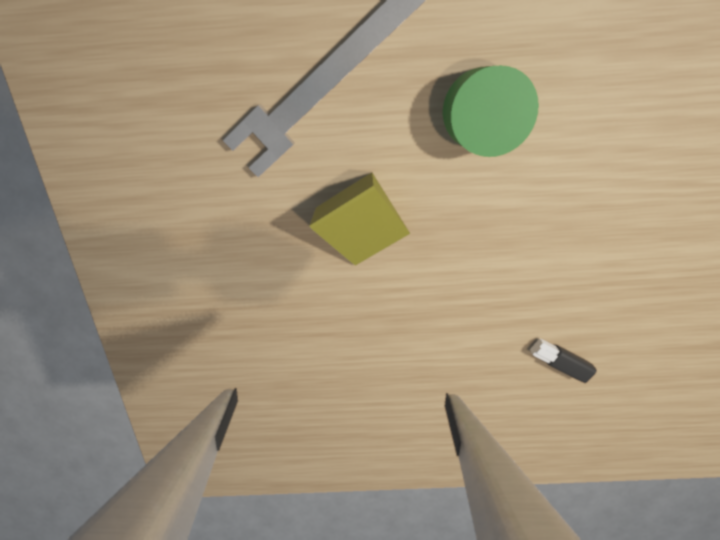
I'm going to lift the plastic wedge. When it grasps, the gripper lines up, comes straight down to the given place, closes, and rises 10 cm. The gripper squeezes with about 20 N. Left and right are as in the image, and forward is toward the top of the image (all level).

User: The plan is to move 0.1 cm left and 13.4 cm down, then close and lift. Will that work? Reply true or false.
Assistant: false

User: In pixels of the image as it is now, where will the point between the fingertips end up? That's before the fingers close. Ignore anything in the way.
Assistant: [348, 252]
